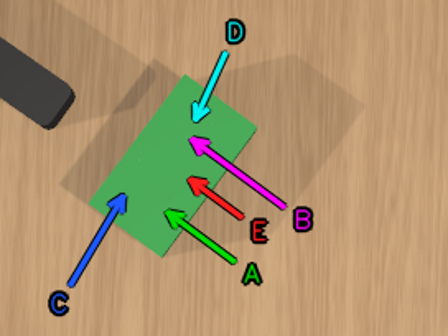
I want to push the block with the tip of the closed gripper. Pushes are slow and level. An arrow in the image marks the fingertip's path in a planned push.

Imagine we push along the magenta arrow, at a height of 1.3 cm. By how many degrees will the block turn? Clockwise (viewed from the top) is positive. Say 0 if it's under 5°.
-31

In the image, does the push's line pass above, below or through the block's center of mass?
Above it

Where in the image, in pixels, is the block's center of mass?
[173, 167]

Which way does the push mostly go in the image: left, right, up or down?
left

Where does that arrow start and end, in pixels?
From [283, 206] to [193, 140]
